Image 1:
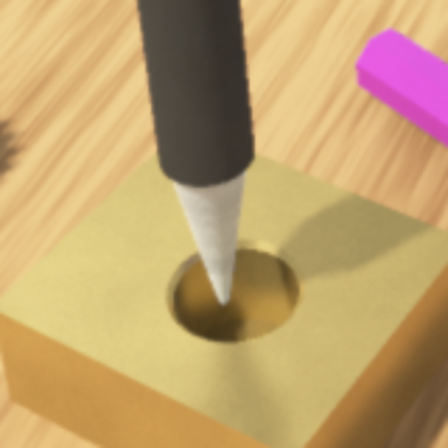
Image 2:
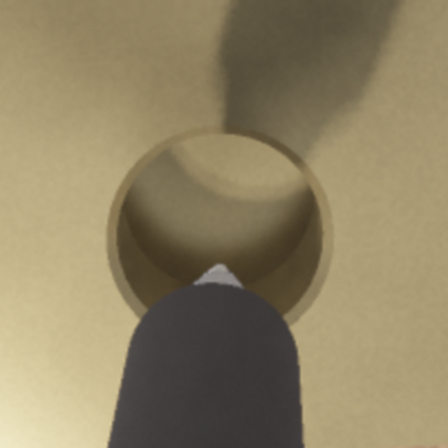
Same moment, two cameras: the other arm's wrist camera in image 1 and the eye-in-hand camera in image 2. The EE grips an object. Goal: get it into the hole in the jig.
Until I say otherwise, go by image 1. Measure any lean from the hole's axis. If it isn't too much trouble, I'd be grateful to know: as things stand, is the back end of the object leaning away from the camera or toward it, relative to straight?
Away
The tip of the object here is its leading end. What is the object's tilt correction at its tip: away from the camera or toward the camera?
The tip needs 2° away from the camera.
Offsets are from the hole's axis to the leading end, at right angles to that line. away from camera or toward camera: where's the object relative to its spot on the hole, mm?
toward camera, 2 mm
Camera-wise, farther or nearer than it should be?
Nearer
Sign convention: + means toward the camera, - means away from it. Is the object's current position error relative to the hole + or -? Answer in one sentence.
The error is +.
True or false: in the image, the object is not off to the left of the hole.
False
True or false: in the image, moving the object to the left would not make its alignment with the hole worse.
False
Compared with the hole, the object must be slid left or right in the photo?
Right
